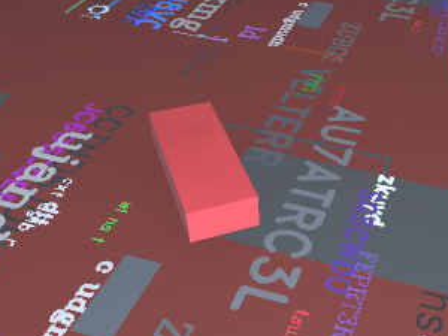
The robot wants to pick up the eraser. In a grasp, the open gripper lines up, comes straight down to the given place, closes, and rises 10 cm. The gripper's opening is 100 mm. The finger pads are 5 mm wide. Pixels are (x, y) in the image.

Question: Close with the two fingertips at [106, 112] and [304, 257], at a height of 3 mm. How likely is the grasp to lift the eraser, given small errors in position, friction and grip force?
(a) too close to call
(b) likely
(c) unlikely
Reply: a
